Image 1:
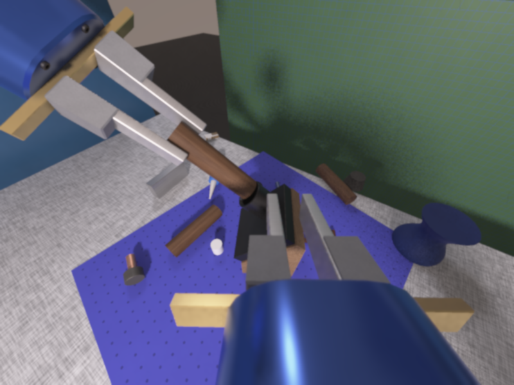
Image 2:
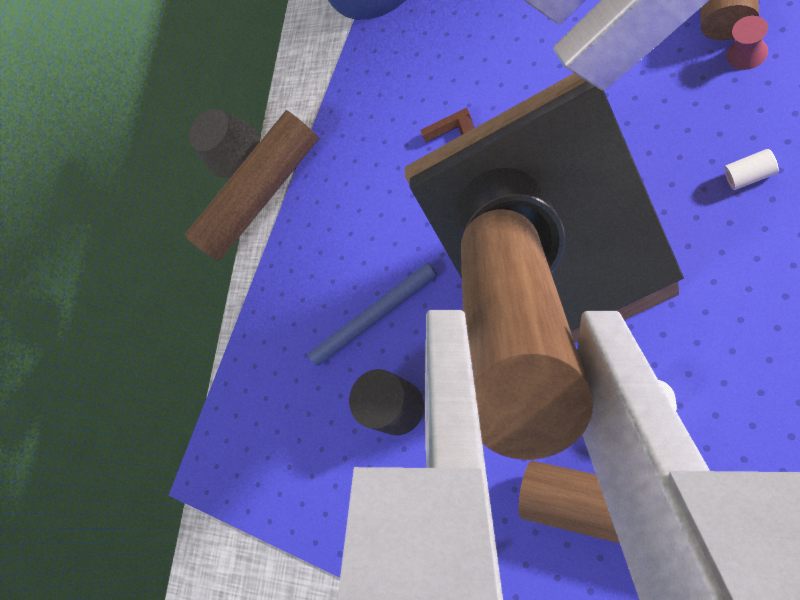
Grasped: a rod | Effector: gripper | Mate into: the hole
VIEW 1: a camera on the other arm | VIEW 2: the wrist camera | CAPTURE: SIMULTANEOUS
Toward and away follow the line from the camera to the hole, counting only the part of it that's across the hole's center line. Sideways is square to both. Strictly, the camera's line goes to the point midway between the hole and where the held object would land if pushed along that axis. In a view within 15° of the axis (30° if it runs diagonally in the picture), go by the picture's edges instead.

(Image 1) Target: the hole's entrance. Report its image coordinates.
[248, 193]
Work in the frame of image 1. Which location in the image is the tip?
[248, 189]
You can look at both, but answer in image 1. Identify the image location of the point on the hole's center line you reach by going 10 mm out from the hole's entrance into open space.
[241, 189]
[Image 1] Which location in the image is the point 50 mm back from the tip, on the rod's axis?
[212, 161]
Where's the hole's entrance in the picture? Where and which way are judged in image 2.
[513, 244]
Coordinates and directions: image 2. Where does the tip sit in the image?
[500, 247]
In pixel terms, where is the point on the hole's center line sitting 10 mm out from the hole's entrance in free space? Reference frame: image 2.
[517, 255]
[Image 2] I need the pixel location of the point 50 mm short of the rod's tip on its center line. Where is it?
[512, 316]
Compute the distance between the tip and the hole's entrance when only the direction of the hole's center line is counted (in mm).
2 mm
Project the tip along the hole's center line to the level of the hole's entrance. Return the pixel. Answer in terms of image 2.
[499, 244]
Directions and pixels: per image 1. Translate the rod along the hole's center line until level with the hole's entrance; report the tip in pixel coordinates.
[250, 190]
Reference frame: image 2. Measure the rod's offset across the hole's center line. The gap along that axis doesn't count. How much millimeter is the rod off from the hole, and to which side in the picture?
4 mm to the left
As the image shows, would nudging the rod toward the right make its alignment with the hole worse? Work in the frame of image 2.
No
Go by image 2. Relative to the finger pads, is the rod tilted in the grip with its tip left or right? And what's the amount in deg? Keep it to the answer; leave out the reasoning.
right, 2.6°
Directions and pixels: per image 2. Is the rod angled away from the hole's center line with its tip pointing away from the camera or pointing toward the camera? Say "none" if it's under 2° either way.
none
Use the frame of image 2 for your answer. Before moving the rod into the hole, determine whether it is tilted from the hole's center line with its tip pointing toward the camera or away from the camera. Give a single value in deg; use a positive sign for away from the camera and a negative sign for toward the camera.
1.0
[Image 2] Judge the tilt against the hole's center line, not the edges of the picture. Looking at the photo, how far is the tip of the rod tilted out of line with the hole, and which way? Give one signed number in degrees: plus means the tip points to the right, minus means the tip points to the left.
2.5°
